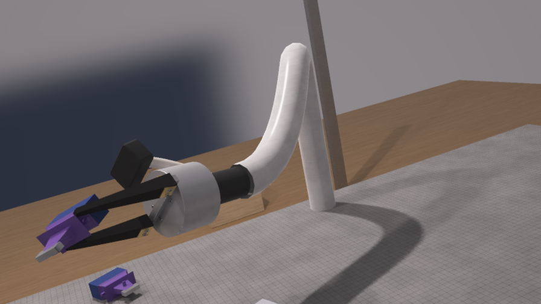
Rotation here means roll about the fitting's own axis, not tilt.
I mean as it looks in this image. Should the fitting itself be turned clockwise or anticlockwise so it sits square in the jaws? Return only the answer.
anticlockwise

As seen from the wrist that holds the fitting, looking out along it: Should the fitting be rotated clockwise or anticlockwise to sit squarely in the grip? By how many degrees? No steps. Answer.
26° clockwise
